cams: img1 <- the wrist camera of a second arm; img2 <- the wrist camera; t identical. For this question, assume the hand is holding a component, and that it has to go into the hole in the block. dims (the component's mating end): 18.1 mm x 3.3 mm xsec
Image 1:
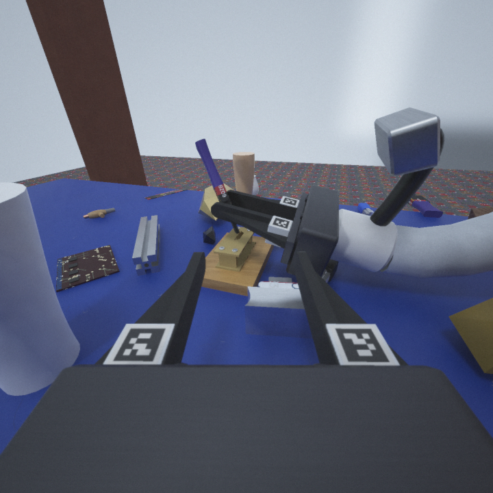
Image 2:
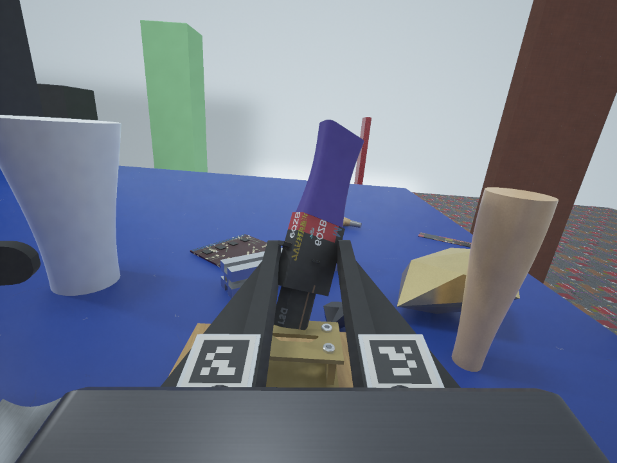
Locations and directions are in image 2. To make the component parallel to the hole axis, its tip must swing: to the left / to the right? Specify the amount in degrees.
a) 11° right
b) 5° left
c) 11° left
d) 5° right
a
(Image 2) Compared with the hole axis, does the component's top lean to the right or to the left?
right
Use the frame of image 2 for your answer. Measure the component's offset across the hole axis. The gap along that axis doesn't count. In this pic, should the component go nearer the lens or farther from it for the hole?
Nearer
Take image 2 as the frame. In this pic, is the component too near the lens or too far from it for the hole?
Too far
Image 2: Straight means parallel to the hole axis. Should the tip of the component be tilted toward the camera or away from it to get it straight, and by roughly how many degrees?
Away from the camera, 27°
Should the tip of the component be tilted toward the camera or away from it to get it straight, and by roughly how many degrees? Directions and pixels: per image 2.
Away from the camera, 27°
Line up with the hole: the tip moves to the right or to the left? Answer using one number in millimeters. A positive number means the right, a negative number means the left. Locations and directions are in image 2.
1.7
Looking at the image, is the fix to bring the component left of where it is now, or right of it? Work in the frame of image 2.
The fix is to bring it right.
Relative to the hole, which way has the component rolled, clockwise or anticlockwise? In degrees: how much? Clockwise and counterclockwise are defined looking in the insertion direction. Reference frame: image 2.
anticlockwise, 31°
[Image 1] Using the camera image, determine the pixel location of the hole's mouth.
(239,235)
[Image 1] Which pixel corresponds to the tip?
(237,232)
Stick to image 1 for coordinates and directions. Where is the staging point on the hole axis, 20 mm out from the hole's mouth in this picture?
(238,216)
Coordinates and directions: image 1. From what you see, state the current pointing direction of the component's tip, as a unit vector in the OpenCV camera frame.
[0.38, 0.91, 0.17]
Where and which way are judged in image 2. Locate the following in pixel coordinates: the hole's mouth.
(295,337)
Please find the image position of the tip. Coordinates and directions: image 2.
(291,327)
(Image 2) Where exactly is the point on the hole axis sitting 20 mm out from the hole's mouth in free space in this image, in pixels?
(298,295)
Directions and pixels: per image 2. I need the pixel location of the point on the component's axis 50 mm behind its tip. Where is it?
(321,211)
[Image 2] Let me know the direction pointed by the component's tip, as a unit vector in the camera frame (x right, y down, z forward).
[-0.25, 0.96, -0.12]
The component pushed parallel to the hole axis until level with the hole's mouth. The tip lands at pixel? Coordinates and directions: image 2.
(291,335)
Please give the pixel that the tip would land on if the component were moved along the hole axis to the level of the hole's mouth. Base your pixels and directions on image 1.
(237,236)
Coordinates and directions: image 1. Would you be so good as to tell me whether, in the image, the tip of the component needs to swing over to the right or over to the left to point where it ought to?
It needs to swing 20° over to the left.
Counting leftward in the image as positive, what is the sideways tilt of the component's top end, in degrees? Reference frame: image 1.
20°
